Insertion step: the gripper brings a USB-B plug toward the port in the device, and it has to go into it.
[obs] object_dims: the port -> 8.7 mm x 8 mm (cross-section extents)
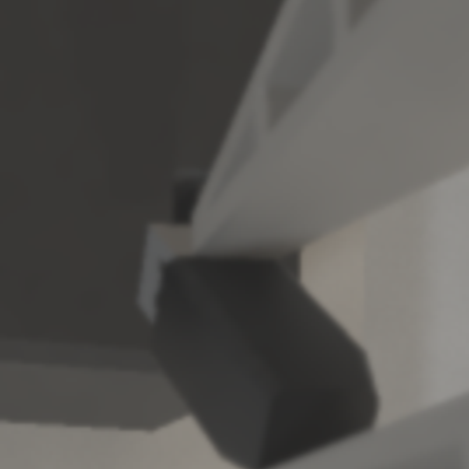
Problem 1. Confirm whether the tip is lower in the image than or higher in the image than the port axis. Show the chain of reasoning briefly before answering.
Tip at [178, 264], port at [209, 213]
Gap along the axis ≈ 7.8 mm
Pushed straight in, it lands at [155, 281]
Its miss has a component of 71.3 px down in the image
Scale that way ≈ 9.65 px/mm
Offset = 71.3 / 9.65 = 7.4 mm
=> Lower
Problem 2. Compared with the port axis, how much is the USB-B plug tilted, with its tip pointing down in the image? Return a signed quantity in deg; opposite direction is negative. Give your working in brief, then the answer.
Tip at [178, 264]
30 mm back along its center line: [282, 392]
If it were straight, that would be at [289, 181]
The difference has a component of 197.9 px down in the image
At about 12.2 px/mm, that's 197.9 / 12.2 = 16.2 mm
Its tail end leans asin(16.2 / 30) = 33° that way, so its tip points up in the image
=> -33
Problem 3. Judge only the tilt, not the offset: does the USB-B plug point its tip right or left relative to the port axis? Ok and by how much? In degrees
2 deg left
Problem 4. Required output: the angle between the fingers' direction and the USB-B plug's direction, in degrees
33
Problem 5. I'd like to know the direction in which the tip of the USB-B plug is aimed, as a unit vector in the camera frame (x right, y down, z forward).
[-0.27, -0.54, 0.80]
